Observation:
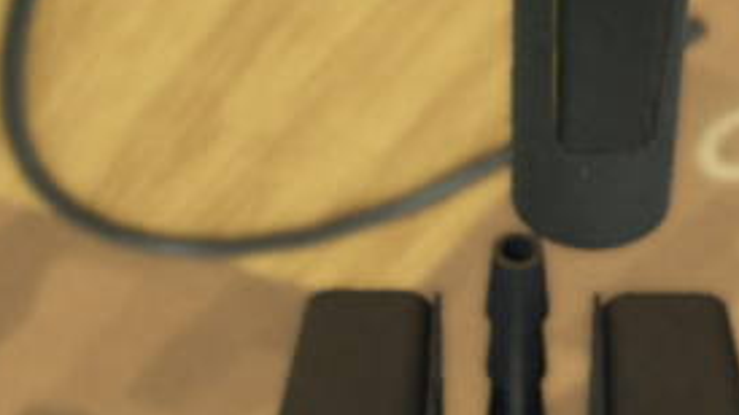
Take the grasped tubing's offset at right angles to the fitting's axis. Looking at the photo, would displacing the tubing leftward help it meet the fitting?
Yes

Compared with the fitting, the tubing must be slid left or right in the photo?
Left

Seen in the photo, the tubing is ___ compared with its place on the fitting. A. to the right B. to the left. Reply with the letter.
A

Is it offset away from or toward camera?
Toward

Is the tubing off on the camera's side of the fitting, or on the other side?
the camera's side
